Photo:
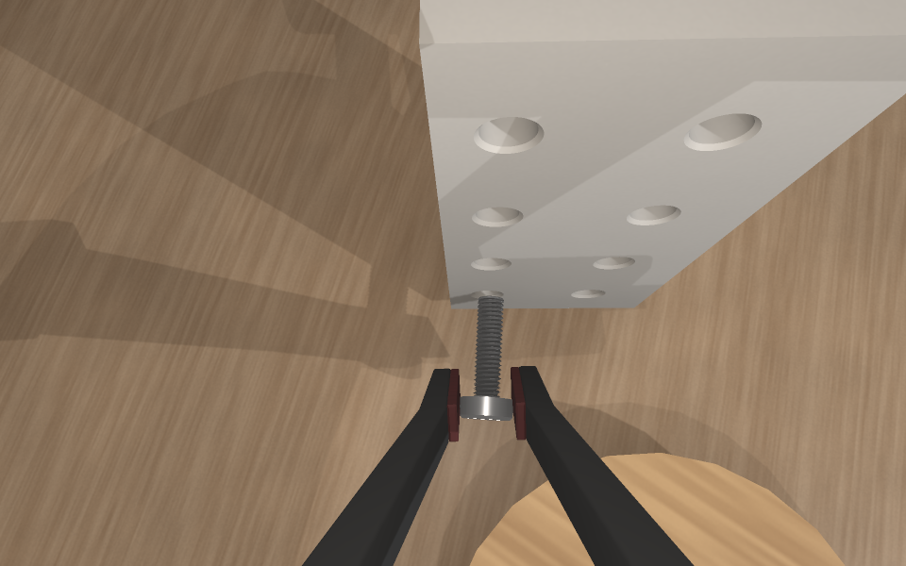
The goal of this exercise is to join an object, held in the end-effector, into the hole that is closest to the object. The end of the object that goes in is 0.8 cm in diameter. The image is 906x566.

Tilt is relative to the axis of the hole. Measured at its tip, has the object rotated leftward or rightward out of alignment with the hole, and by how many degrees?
Rightward, 3.6°
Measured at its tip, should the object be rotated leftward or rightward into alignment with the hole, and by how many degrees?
Leftward, 3.6°
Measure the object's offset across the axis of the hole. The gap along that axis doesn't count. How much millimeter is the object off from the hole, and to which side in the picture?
1 mm to the right
